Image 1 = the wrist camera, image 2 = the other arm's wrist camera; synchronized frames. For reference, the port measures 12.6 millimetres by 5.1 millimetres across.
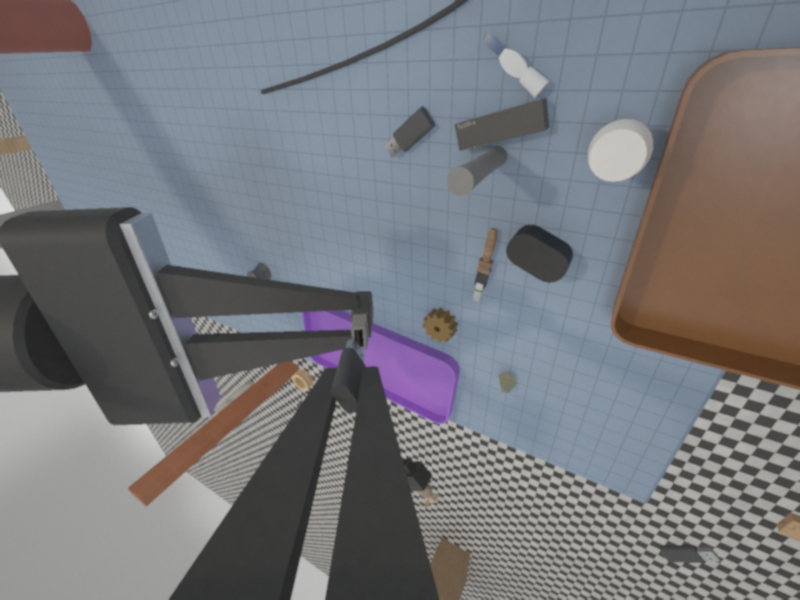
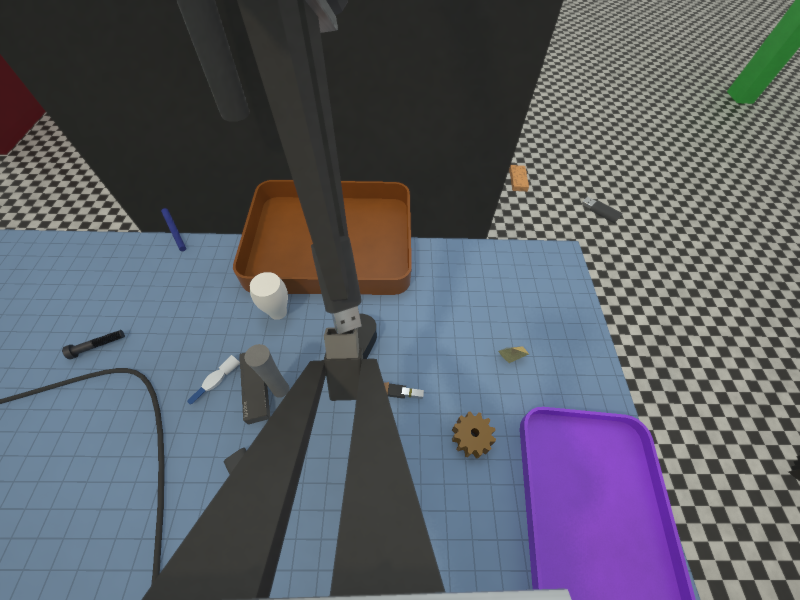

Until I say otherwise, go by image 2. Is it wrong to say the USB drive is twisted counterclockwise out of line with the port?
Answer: No
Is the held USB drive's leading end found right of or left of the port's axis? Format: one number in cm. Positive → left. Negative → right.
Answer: -0.4
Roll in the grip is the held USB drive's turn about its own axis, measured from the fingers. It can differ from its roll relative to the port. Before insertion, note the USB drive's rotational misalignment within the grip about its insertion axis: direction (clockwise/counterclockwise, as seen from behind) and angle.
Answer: Counterclockwise, 26°
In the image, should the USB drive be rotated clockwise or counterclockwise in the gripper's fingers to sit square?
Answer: clockwise
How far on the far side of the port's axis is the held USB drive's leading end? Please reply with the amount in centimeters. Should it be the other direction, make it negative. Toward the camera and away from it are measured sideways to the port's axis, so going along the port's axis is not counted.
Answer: -0.3
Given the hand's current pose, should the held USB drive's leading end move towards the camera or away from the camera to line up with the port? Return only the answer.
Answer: Away
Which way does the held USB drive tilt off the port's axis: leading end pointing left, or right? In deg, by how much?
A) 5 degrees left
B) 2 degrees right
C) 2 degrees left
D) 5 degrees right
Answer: D
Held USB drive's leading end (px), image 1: x=356, y=347
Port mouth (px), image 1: x=359, y=338
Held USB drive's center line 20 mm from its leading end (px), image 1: x=351, y=368
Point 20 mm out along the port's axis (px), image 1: x=355, y=361
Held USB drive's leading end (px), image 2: x=348, y=328
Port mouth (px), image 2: x=340, y=331
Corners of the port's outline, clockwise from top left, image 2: x=328, y=329, x=354, y=328, x=353, y=333, x=326, y=334
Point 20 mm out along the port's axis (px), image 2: x=336, y=294
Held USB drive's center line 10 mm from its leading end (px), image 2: x=344, y=310
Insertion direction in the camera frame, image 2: [0.03, 0.90, 0.44]
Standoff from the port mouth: 0.2 cm
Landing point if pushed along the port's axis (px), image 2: x=349, y=333
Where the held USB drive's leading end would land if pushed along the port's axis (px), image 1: x=356, y=344
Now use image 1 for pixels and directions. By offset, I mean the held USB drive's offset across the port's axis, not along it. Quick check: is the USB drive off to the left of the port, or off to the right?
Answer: It's off to the left.
